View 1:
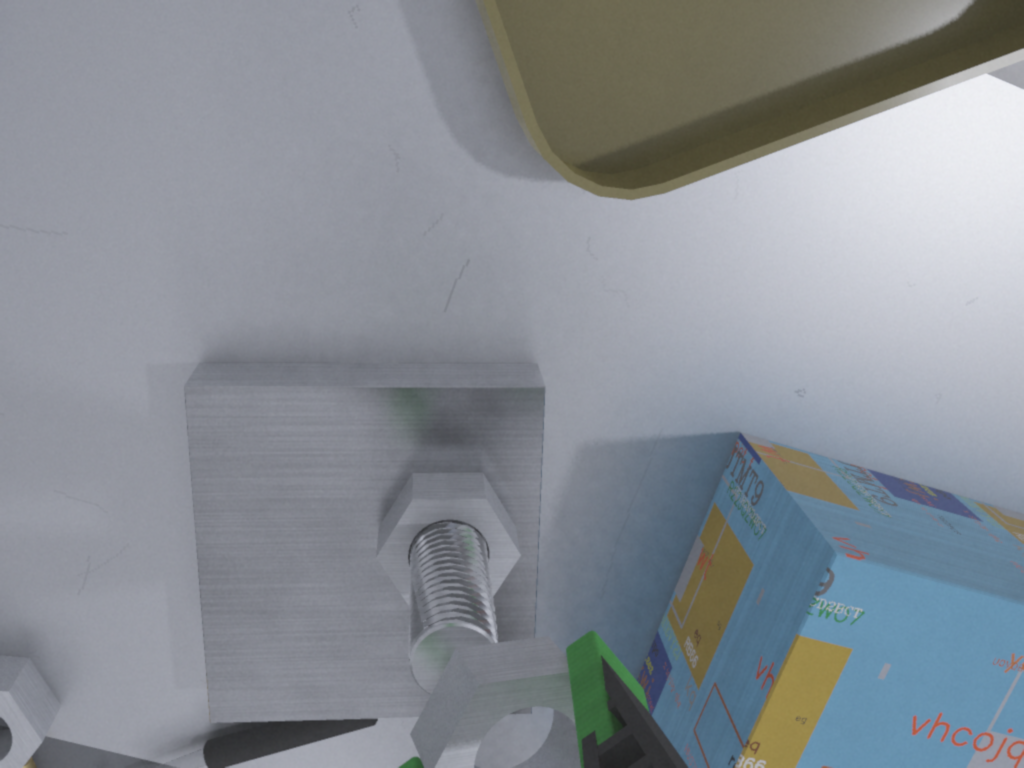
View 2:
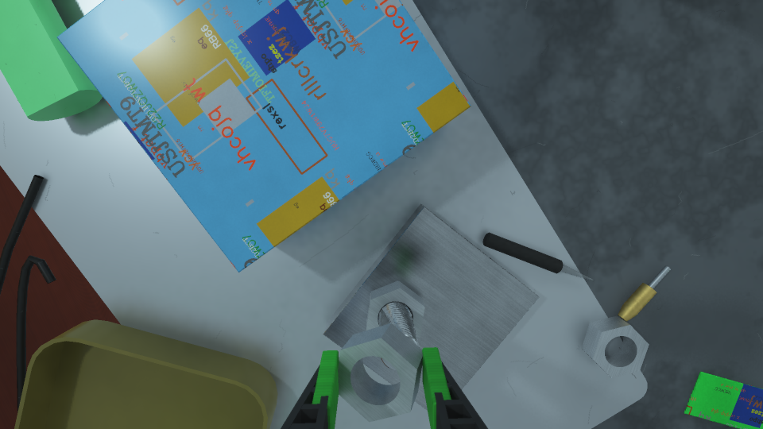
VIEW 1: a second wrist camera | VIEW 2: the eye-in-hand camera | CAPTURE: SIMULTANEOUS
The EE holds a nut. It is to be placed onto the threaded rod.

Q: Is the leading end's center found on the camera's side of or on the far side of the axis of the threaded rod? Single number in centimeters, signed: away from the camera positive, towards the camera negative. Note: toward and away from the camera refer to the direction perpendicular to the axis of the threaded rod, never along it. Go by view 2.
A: -0.5

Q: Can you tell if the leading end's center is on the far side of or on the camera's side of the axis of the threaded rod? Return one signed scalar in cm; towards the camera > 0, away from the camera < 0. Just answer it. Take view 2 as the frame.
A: 0.5

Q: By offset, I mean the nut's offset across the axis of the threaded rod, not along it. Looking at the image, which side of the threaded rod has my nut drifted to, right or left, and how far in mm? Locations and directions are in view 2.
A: Left, 7 mm

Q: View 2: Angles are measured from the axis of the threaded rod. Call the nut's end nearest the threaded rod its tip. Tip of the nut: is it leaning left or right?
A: Right.
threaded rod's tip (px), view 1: (454, 663)
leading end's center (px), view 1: (503, 719)
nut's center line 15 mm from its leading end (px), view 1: (526, 756)
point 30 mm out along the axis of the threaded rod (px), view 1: (459, 756)
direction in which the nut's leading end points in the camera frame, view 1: [-0.30, -0.15, 0.94]
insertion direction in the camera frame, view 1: [-0.09, -0.32, 0.94]
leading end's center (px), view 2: (385, 362)
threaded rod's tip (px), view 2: (399, 352)
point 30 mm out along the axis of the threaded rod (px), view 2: (403, 383)
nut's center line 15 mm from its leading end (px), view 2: (376, 378)
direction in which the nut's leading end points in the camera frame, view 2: [0.26, -0.13, 0.96]
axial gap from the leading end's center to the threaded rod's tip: 2.1 cm
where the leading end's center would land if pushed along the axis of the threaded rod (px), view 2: (384, 343)
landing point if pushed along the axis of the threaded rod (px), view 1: (495, 659)
